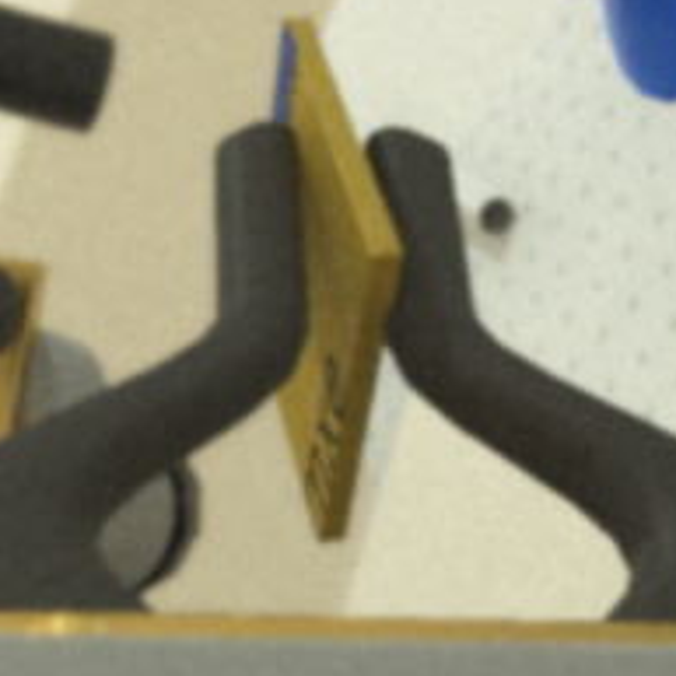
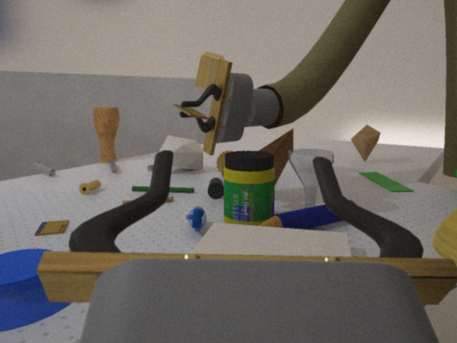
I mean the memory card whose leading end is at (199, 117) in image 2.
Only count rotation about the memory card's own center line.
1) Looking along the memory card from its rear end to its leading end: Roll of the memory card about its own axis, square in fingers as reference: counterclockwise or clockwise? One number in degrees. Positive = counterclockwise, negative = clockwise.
+12

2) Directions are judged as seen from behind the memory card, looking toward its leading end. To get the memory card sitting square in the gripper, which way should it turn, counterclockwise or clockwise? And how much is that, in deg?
clockwise, 12°

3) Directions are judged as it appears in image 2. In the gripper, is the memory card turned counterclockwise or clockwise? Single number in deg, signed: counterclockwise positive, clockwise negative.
-12

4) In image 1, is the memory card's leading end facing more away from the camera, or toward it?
away
